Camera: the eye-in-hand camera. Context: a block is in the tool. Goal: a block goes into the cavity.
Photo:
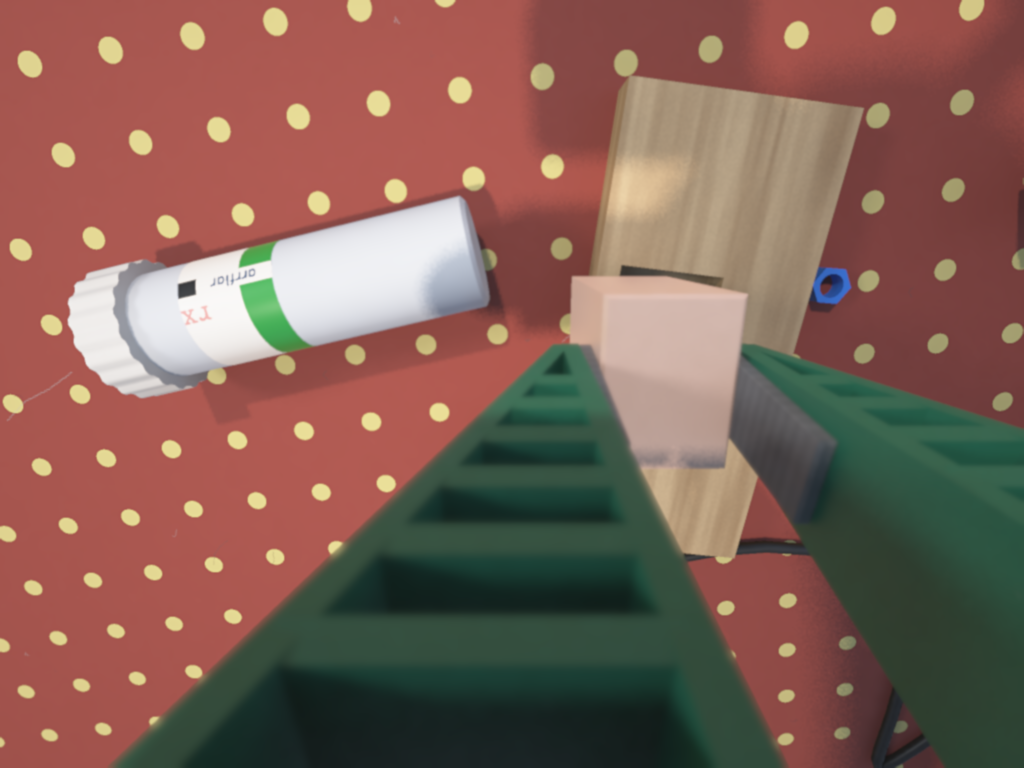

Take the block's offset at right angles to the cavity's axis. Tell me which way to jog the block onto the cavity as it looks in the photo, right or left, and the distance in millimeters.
Right, 13.0 millimeters

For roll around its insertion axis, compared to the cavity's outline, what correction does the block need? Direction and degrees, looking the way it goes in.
Clockwise 6.9°

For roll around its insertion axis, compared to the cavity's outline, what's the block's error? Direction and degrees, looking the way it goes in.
Counterclockwise 6.9°
